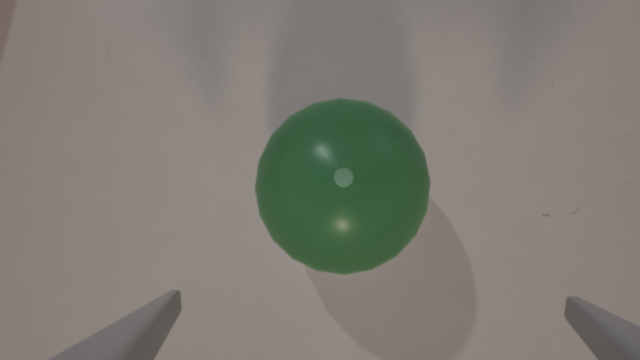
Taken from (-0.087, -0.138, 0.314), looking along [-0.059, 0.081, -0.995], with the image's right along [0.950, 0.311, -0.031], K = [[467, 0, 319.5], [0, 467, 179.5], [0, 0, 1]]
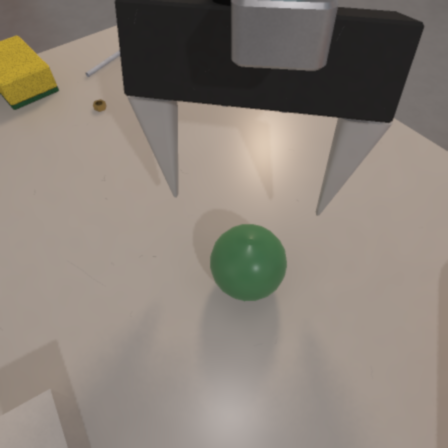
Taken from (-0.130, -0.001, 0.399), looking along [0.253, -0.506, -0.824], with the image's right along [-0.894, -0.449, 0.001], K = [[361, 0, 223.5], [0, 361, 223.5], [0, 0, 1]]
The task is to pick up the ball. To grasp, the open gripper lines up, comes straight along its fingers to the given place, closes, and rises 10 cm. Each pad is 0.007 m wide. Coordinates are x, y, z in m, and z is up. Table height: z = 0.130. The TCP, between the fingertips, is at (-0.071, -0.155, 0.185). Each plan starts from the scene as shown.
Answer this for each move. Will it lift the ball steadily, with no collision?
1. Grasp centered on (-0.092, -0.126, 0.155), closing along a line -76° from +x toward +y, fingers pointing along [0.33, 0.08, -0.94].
Yes
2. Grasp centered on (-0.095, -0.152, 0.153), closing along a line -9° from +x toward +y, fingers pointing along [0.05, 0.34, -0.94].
No
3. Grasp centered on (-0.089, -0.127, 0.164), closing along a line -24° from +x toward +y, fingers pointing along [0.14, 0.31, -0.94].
Yes
